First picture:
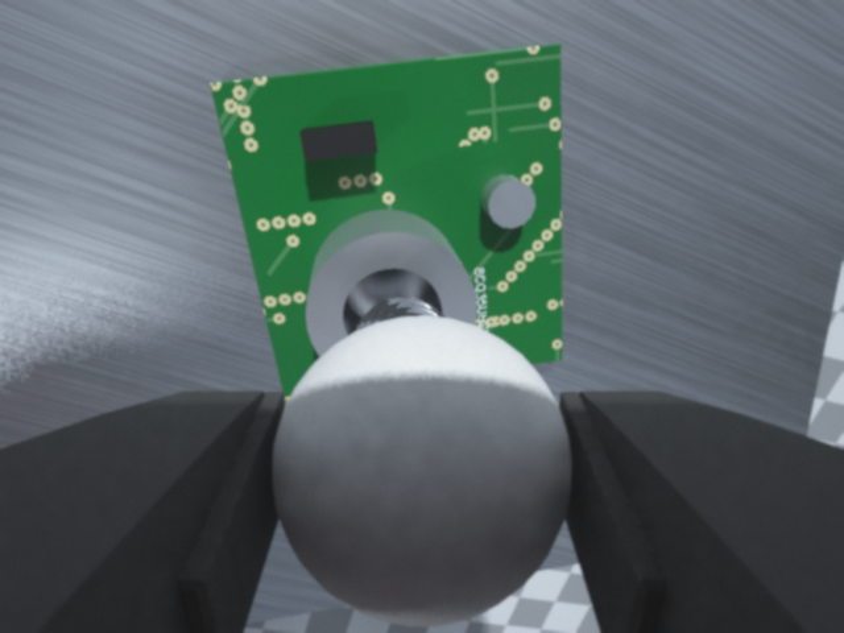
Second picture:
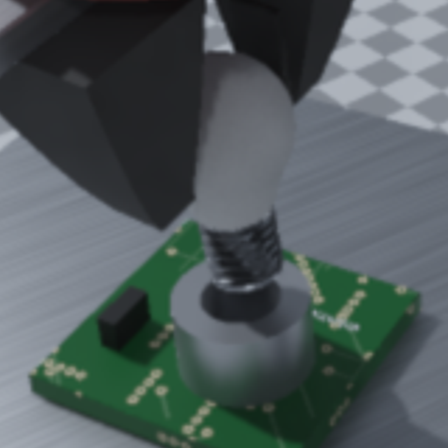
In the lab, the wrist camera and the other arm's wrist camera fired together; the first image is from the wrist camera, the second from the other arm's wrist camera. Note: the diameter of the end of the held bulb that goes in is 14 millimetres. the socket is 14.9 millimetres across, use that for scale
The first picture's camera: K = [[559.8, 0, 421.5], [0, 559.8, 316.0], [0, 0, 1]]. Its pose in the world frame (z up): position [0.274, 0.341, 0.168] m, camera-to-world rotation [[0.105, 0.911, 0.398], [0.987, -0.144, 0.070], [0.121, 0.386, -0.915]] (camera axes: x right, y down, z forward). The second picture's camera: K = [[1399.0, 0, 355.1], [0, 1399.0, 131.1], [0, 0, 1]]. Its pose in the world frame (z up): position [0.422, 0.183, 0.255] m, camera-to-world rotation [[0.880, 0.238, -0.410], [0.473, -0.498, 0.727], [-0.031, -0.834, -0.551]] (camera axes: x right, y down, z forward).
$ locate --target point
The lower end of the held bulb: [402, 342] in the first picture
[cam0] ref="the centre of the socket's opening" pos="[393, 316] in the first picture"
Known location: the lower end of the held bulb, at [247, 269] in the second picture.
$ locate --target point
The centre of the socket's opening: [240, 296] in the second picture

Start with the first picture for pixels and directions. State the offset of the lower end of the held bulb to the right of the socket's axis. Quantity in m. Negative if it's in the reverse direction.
0.0006

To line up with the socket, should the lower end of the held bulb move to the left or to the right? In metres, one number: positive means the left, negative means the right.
0.0006

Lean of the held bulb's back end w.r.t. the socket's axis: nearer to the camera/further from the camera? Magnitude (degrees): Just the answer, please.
5° nearer

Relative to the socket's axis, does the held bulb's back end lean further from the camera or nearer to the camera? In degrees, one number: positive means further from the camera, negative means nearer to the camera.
-5

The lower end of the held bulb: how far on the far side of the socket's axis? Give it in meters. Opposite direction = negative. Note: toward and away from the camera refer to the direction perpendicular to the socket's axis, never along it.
0.0015

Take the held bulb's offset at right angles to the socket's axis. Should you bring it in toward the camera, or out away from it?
In toward the camera

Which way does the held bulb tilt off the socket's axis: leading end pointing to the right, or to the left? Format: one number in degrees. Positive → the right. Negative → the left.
1
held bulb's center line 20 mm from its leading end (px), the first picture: [413, 408]
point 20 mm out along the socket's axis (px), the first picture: [405, 382]
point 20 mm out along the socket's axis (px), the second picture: [231, 207]
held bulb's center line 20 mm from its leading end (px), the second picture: [228, 177]
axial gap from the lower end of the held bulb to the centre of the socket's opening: 0.0063 m
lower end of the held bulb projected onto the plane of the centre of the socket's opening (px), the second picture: [249, 296]
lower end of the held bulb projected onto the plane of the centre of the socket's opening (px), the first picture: [398, 324]

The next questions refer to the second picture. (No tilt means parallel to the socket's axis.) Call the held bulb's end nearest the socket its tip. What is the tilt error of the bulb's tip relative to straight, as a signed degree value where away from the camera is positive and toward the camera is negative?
-2°

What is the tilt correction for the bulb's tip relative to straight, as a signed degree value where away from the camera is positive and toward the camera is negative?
+2°
